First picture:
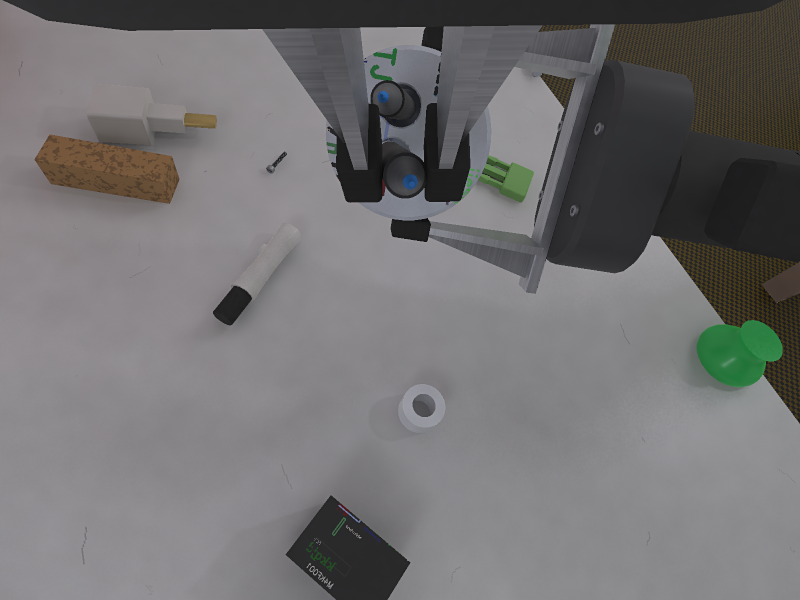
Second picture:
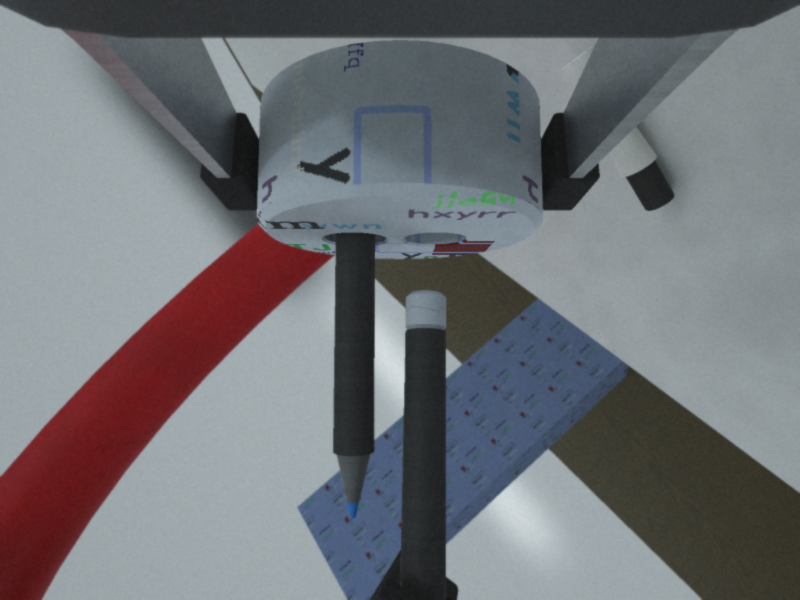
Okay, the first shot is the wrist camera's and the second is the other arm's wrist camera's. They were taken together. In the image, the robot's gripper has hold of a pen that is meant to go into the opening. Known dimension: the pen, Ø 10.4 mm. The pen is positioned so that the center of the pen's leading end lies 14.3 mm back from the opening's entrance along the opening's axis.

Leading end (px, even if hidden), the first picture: [388, 154]
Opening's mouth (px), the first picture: [392, 158]
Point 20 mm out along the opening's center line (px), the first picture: [387, 161]
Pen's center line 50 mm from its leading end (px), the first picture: [396, 164]
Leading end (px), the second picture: [425, 294]
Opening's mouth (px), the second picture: [434, 240]
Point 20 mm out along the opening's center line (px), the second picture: [435, 316]
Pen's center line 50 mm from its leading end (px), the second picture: [423, 499]
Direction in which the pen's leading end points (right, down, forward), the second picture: [0.02, -0.97, 0.23]
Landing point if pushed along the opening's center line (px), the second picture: [425, 240]
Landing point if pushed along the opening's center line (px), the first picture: [391, 152]
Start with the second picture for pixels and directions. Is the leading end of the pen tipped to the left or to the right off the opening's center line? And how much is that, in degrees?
Right, 1°
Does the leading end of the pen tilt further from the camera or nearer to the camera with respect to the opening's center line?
Further
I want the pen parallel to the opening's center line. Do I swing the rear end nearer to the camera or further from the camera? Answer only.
Further
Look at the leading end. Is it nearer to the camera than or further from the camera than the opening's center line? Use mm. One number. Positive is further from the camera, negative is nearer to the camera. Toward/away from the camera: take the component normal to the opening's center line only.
+0.4
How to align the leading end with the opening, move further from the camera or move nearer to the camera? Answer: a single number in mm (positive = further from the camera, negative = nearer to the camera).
-0.4
